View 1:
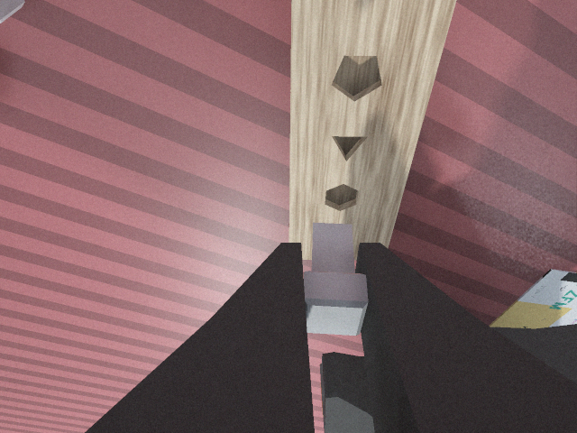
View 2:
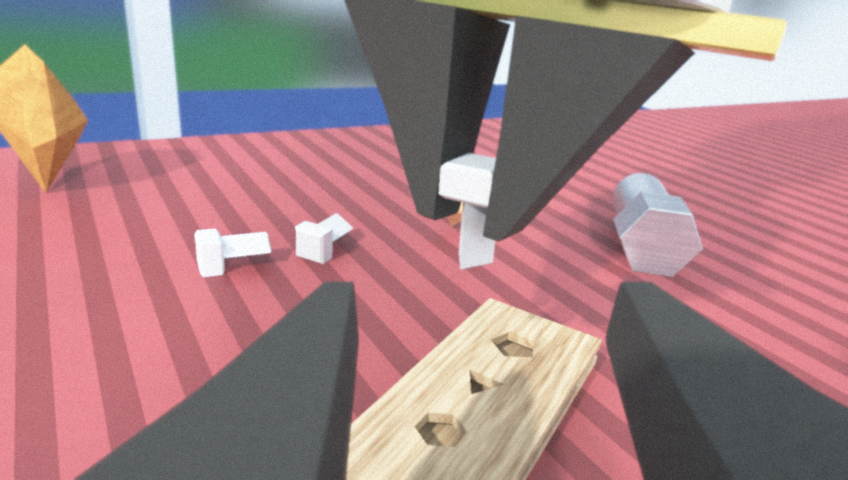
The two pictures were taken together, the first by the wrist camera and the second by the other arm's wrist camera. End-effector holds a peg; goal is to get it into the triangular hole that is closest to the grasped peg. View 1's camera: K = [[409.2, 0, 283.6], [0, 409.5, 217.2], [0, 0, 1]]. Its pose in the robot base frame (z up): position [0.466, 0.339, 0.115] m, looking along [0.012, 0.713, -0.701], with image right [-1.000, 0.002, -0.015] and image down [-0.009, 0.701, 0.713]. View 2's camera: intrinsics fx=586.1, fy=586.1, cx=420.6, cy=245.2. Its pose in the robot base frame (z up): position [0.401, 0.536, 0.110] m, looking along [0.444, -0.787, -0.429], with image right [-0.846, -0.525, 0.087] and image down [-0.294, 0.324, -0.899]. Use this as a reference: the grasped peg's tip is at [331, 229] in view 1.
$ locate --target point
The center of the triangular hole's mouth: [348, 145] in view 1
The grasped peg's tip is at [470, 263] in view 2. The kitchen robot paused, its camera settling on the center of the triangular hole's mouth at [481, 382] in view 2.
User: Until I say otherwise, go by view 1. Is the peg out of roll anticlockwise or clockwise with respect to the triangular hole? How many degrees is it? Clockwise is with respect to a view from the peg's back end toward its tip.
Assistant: 0°

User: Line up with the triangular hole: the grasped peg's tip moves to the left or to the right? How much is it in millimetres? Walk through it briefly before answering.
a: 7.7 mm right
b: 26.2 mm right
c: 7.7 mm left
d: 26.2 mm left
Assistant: Tip at [331, 229], triangular hole at [348, 145]
Gap along the axis ≈ 34.6 mm
Pushed straight in, it lands at [324, 148]
Its miss has a component of 24.8 px to the left
Scale that way ≈ 3.23 px/mm
Offset = 24.8 / 3.23 = 7.7 mm
=> a

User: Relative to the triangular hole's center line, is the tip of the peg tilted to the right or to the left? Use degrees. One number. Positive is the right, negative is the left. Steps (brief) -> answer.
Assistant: Tip at [331, 229]
20 mm back along its center line: [332, 295]
If it were straight, that would be at [337, 295]
The difference has a component of 4.9 px to the left
At about 4.56 px/mm, that's 4.9 / 4.56 = 1.1 mm
Its back end leans asin(1.1 / 20) = 3° that way, so its tip points to the right
=> 3
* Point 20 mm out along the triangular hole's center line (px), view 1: [355, 187]
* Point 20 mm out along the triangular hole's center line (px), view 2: [491, 320]
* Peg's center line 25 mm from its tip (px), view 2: [478, 167]
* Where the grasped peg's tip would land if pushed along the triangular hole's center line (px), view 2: [455, 374]

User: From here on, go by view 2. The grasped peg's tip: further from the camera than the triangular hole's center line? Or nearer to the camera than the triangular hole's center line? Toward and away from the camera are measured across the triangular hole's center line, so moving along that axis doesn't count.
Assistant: Further
